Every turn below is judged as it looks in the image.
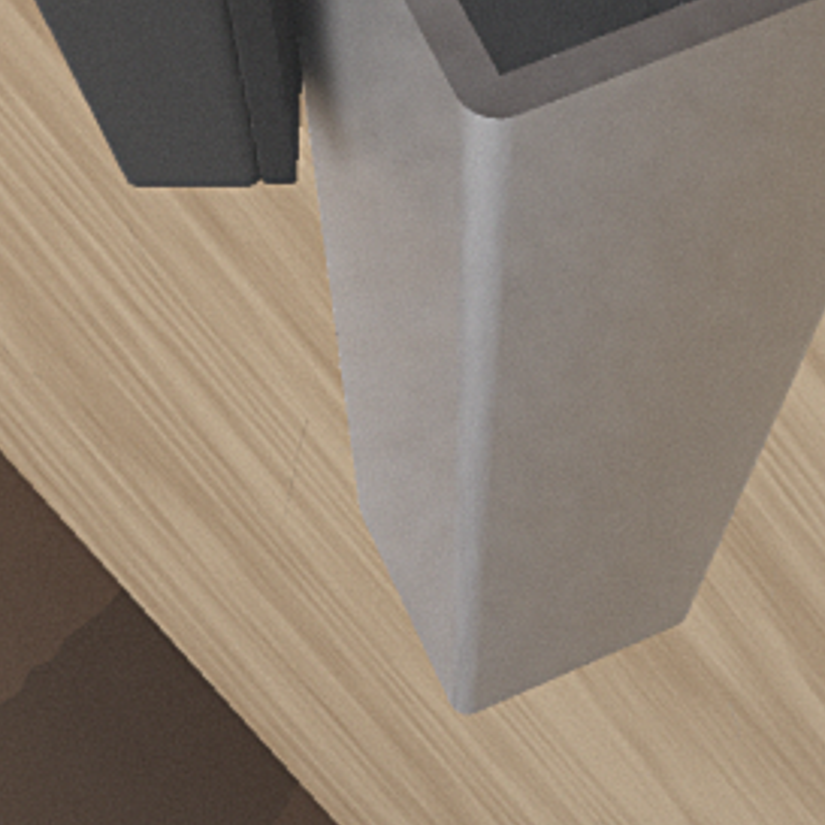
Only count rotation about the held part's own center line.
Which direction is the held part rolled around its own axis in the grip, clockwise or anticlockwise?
Anticlockwise
